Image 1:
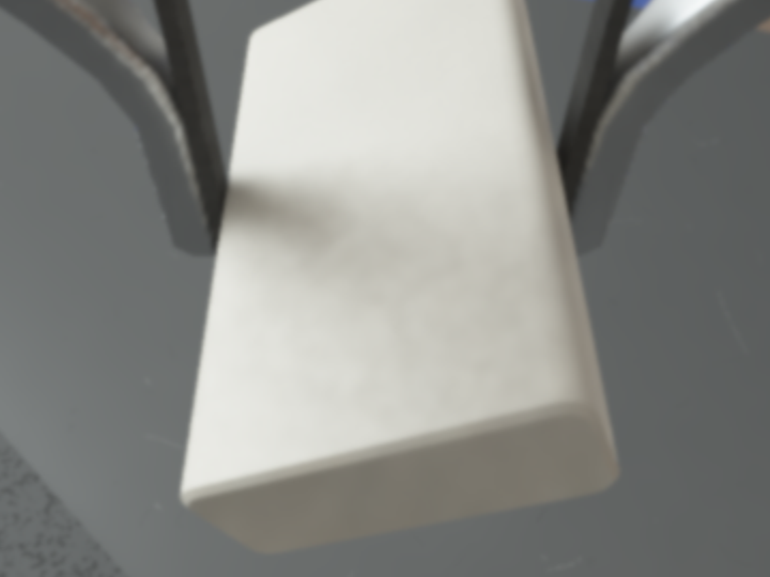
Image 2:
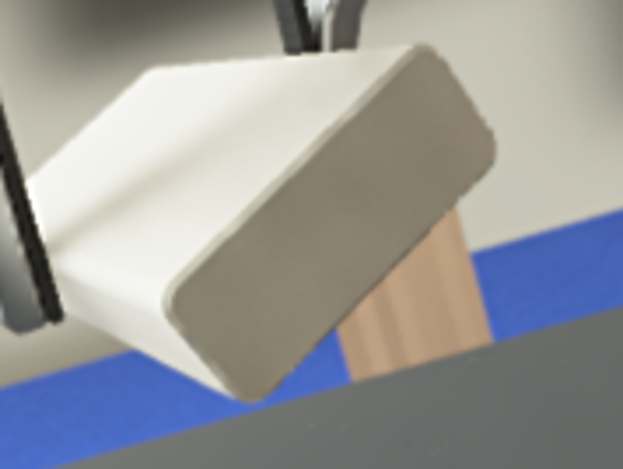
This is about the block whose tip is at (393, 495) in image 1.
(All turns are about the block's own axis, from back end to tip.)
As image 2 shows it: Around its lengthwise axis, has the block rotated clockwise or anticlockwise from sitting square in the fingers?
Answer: anticlockwise
